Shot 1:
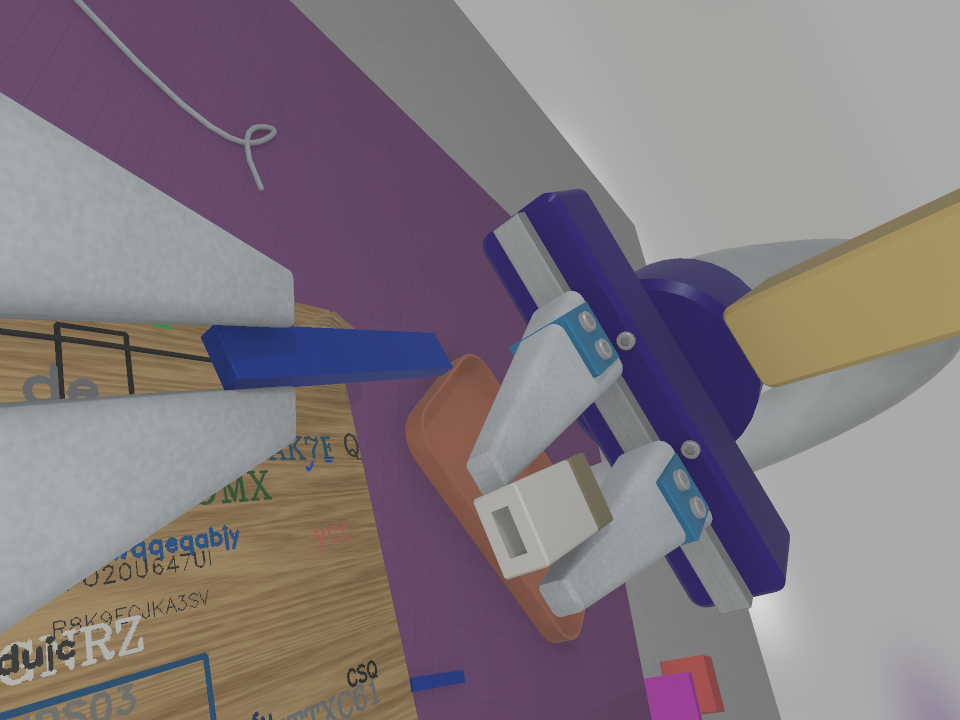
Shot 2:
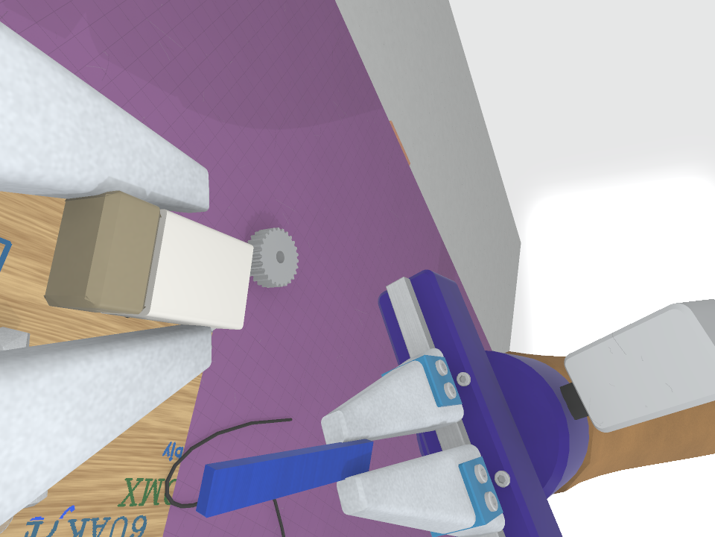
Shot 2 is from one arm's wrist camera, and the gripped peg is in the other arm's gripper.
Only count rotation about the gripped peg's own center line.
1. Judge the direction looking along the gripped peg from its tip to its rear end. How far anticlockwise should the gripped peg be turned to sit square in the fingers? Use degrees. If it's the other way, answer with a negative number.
31.7

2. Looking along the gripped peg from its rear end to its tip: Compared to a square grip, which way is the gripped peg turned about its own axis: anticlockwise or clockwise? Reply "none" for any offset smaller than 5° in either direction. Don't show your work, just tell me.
anticlockwise

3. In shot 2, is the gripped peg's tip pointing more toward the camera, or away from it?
toward

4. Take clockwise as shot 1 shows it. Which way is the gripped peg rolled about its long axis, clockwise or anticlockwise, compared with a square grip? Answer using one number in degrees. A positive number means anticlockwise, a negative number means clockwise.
31.7
